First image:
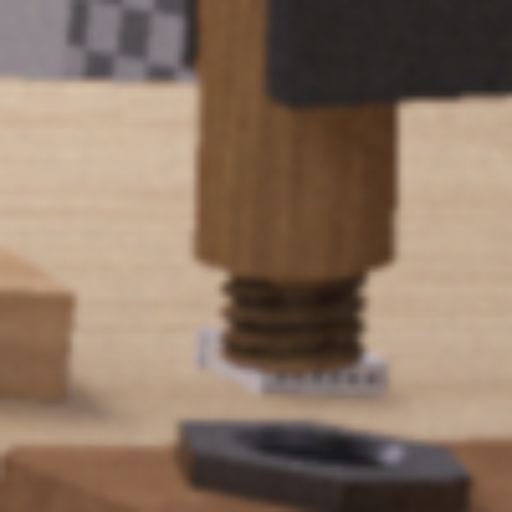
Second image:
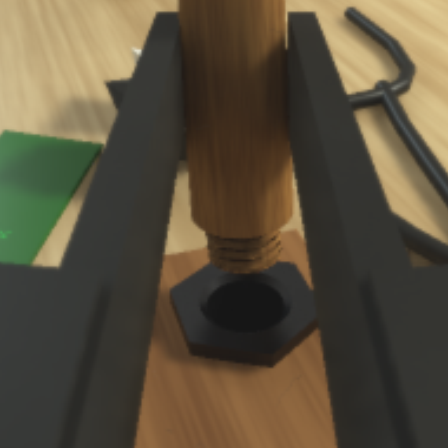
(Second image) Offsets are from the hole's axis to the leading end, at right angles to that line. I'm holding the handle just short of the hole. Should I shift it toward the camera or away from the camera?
I should shift it toward the camera.

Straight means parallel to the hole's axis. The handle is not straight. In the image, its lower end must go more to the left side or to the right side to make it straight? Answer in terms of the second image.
left

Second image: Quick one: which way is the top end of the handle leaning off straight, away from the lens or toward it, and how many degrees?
Away from the lens, 7°

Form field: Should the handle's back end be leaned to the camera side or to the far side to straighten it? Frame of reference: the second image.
The back end should be leaned 7° to the camera side.

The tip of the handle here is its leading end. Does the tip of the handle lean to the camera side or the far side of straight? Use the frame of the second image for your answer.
It leans to the camera side, by 7°.
